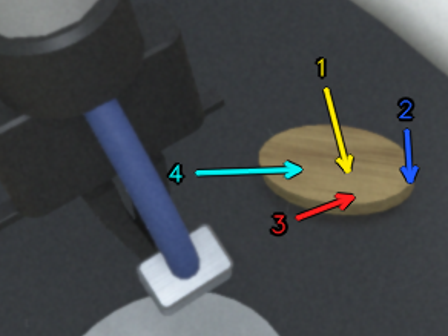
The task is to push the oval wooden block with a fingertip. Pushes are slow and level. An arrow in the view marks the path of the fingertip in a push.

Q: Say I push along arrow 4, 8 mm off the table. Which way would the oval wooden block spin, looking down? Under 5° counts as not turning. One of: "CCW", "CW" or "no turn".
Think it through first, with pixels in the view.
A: The push goes from (197, 173) to (299, 169).
In the view, it goes mostly right.
The center of mass is at (336, 168).
The push's line passes through the center of mass.
Pushing right, through the center of mass, slides it with almost no turn.
Answer: no turn
